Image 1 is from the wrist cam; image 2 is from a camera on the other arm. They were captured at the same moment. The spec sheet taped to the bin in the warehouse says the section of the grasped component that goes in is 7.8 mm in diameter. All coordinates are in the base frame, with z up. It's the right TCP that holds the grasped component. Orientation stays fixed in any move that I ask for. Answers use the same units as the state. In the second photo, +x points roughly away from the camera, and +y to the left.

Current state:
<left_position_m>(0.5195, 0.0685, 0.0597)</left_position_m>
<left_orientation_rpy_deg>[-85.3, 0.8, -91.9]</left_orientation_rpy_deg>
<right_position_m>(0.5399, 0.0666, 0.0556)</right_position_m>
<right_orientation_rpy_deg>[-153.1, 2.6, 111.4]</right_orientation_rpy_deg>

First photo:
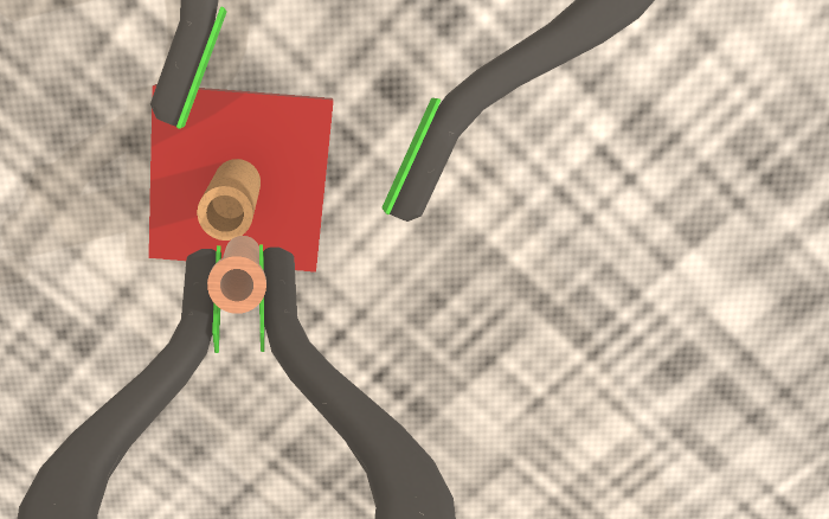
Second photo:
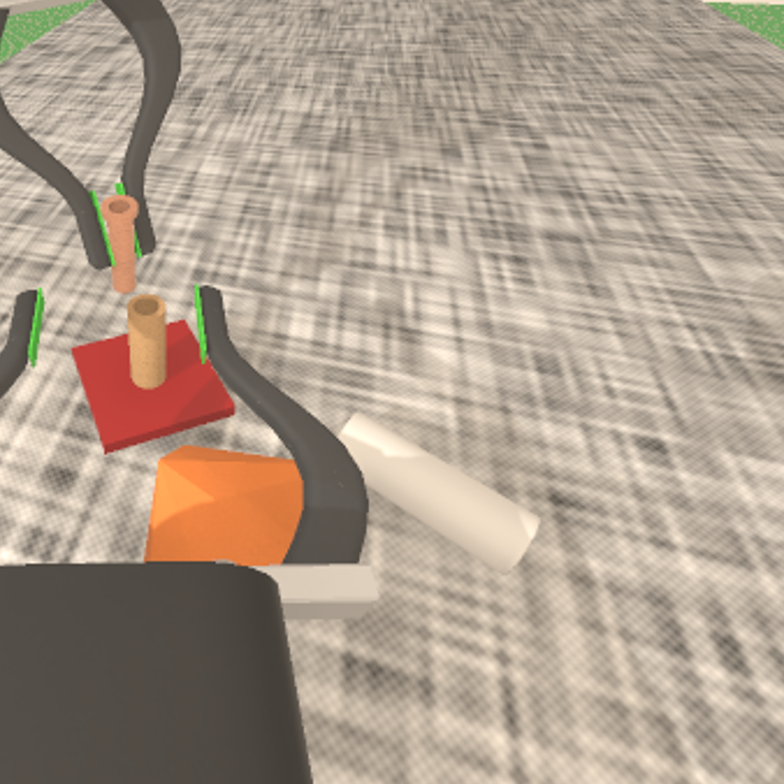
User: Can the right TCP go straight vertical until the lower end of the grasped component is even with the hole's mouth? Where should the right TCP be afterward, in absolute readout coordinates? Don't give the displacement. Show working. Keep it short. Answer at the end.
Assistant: Now at (0.5399, 0.0666, 0.0556)
Move by (0.0000, 0.0000, -0.0049)
x: 0.5399 + 0.0000 = 0.5399
y: 0.0666 + 0.0000 = 0.0666
z: 0.0556 - 0.0049 = 0.0507
So: (0.5399, 0.0666, 0.0507)
